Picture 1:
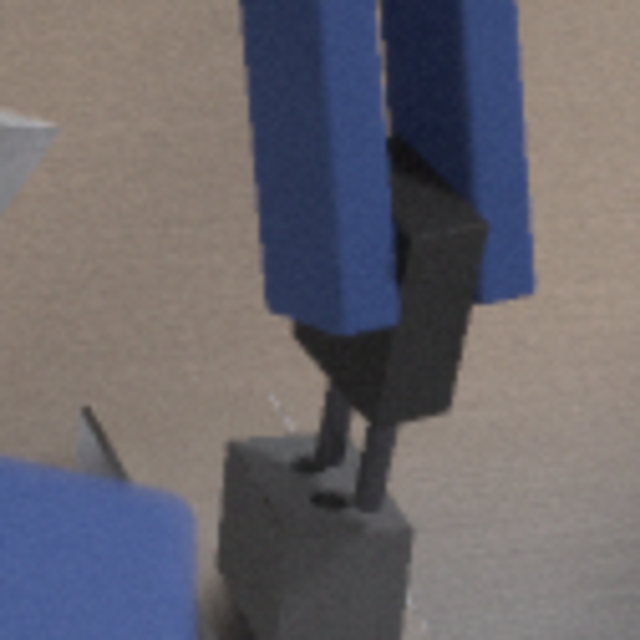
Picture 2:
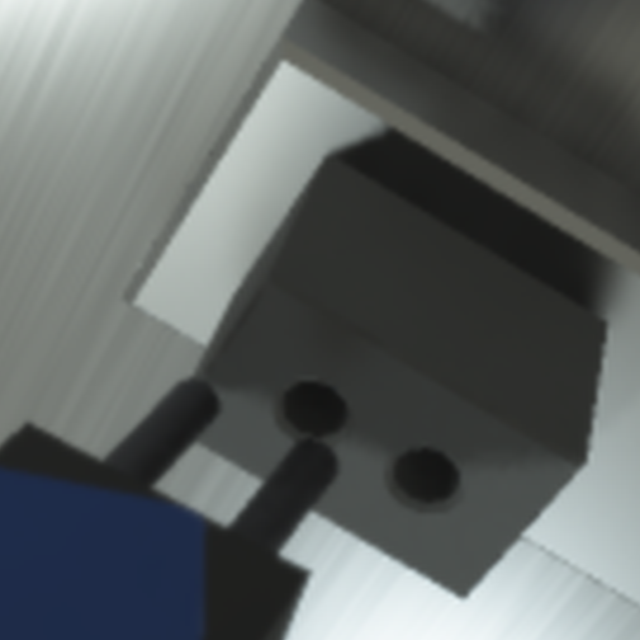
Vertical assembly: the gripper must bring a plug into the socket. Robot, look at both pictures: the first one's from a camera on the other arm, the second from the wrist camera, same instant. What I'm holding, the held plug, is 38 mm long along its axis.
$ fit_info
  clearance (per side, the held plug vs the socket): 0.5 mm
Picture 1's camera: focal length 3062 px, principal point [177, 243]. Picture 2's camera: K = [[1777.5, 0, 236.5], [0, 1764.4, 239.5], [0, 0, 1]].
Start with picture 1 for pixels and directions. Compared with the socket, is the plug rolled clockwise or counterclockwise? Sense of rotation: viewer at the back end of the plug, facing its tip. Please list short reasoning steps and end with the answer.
Across its tip, its midline runs from [335, 484] to [360, 478]
Matched to the socket, that would run from [334, 482] to [361, 480]
So it's rolled about 13° counterclockwise
=> counterclockwise
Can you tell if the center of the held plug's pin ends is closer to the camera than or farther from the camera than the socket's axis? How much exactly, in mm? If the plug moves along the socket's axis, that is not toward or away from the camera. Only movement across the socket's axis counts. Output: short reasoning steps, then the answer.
Picture 1: tip at [348, 481], socket at [318, 480]
Picture 2: tip at [255, 431], socket at [369, 447]
Let g be the gap along the axis, d the offset away from picture 1's camera, and s the offset to the right in picture 1
s ≈ 3.2 mm
In picture 1 it looks 0.2 mm out along the axis: 0.88 g + 0.47 d = 0.2
In picture 2 it looks -6.7 mm across the axis (right is positive): 0.8 d - 0.6 s = -6.7
Solving: g = 3.4 mm, d = -6.0 mm
=> 6.0 mm closer
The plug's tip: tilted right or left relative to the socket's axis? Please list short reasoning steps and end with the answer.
Tip at [348, 481]
30 mm back along its center line: [393, 247]
If it were straight, that would be at [374, 219]
The difference has a component of 21.5 px right
At about 9.98 px/mm, that's 21.5 / 9.98 = 2.2 mm
Its back end leans asin(2.2 / 30) = 4° that way, so its tip points left
=> left
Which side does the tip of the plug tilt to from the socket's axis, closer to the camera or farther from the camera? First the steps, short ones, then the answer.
If it were straight, the plug would be seen about 62° from end-on
It's seen about 52° from end-on
Its back end leans 62 - 52 = 10° closer to the camera, so its tip points farther from the camera
=> farther
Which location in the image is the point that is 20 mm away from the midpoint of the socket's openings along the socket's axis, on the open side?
[334, 312]
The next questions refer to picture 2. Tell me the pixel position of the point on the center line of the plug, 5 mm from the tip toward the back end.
[219, 472]
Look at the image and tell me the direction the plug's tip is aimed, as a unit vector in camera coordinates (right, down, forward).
[0.41, -0.38, 0.83]
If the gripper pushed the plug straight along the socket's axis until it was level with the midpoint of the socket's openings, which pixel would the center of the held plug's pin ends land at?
[268, 399]
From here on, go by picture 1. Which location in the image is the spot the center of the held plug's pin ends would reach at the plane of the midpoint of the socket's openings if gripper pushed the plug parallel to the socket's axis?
[345, 510]
